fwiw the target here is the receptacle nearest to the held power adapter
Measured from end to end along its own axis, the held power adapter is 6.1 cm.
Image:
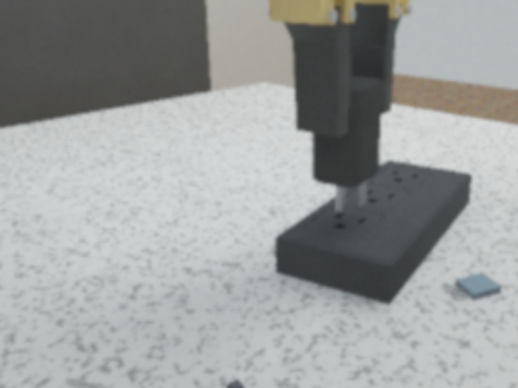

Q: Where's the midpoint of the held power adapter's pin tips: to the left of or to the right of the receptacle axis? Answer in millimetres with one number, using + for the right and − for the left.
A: 0
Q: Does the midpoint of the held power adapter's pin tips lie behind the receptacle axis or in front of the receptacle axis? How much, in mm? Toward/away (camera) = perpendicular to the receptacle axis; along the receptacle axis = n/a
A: Unclear from this view: probably between 5 mm in front and 6 mm behind. I'd look again from closer, or from another side.
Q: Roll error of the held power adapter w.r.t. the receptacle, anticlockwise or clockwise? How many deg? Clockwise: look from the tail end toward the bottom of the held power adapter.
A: Hard to tell from this view: somewhere between 9° clockwise and 19° anticlockwise. A closer look or another angle would help.
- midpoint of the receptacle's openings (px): [345, 221]
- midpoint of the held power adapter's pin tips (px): [346, 205]
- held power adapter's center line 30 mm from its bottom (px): [346, 146]
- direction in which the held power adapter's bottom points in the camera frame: [-0.03, 0.96, 0.28]
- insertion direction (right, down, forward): [-0.03, 0.96, 0.28]
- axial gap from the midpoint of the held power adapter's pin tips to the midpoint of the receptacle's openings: 8 mm
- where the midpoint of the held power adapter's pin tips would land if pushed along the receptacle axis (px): [345, 221]
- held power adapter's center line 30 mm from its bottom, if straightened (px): [346, 146]
